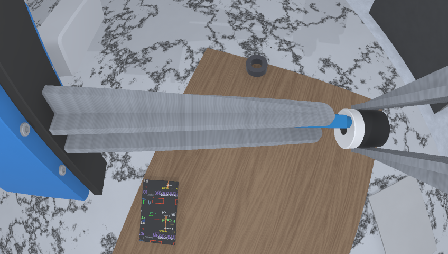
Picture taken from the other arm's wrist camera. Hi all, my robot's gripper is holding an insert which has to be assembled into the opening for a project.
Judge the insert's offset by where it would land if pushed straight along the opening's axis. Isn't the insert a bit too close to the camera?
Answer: Yes
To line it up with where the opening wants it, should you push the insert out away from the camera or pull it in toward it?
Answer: Push out
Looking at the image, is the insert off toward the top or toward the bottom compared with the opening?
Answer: It's off toward the top of the image.
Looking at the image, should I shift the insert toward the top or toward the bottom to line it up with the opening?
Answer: Shift it toward the bottom of the image.
